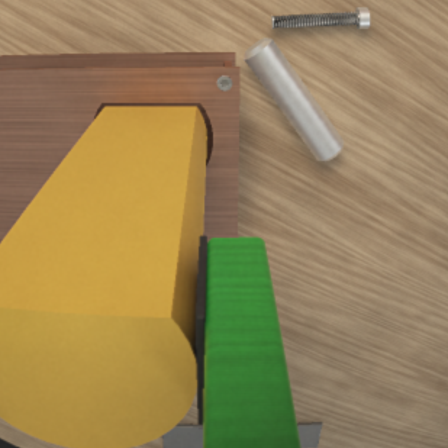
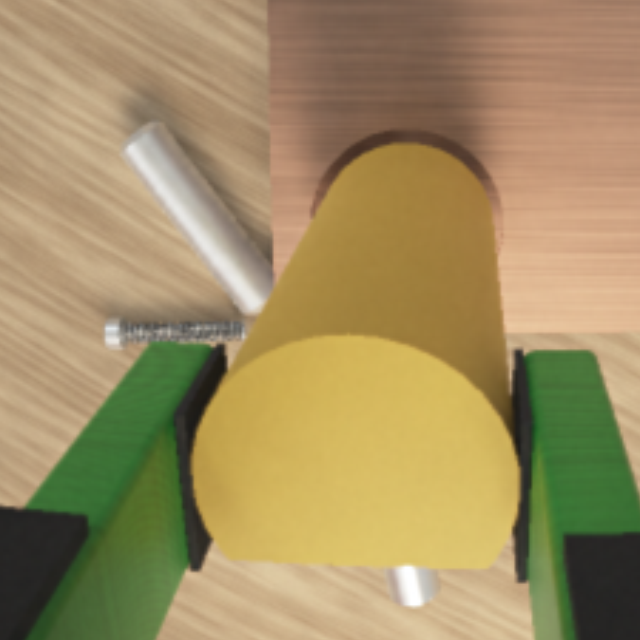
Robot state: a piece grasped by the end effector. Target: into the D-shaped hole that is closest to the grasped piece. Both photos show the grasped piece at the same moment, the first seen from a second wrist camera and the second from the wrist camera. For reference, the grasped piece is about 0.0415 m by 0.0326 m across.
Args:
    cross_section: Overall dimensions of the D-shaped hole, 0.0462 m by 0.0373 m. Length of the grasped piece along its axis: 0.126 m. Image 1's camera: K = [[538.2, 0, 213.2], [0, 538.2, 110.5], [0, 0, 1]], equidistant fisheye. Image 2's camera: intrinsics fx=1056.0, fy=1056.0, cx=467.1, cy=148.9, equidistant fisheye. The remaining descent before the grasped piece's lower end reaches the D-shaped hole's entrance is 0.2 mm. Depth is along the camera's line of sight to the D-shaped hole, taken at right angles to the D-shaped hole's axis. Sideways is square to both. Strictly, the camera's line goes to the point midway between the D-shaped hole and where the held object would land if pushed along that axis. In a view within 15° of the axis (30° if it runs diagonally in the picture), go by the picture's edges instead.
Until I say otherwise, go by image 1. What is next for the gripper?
It's lined up and straight, so push it straight in.
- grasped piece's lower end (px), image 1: (151, 137)
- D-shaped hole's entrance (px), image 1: (151, 139)
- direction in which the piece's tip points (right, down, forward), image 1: [0.00, -0.25, 0.97]
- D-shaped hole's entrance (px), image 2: (407, 224)
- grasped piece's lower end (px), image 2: (407, 228)
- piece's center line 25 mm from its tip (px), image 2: (400, 258)
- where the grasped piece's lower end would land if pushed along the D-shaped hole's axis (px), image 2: (407, 228)
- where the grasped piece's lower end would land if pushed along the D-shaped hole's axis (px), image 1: (151, 136)
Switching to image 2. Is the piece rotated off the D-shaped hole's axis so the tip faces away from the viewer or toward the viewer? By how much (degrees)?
0°
